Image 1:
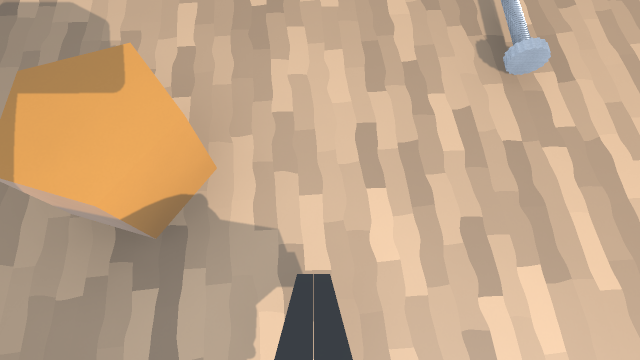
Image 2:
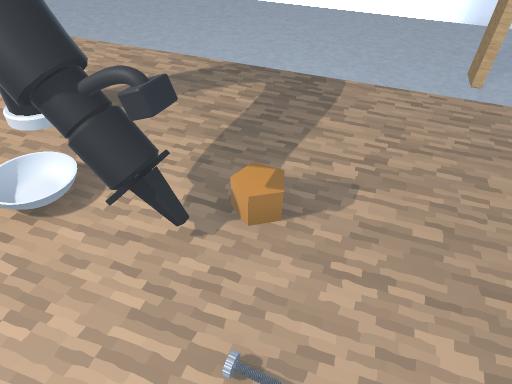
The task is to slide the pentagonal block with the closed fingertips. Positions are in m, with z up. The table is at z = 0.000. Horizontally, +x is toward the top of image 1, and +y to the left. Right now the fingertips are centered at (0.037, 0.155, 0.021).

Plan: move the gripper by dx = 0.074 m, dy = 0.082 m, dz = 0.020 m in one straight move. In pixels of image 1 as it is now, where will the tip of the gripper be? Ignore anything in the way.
(83, 64)

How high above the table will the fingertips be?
0.041 m

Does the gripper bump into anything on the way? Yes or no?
Yes
